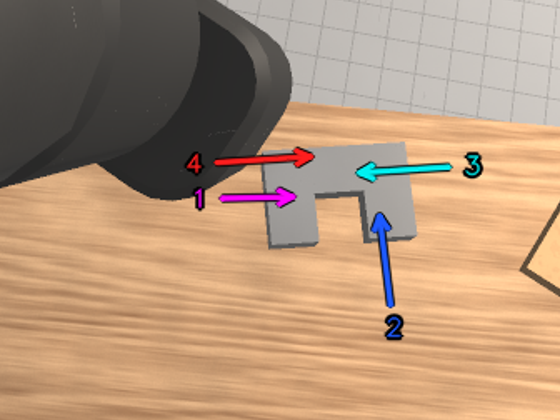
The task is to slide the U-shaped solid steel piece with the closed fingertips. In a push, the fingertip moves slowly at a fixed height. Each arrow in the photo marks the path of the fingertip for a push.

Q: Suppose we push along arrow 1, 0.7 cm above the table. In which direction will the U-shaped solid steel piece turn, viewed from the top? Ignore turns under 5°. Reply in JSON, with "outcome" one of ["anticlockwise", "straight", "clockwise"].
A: {"outcome": "straight"}
